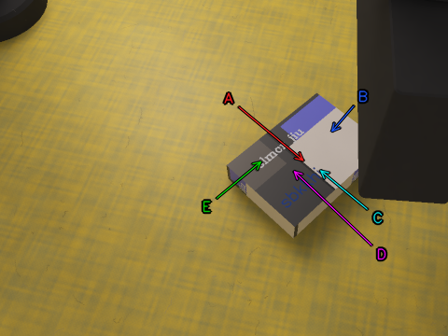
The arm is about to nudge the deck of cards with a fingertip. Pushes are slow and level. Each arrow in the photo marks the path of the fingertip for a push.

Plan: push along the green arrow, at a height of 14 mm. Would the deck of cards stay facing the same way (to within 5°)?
No.
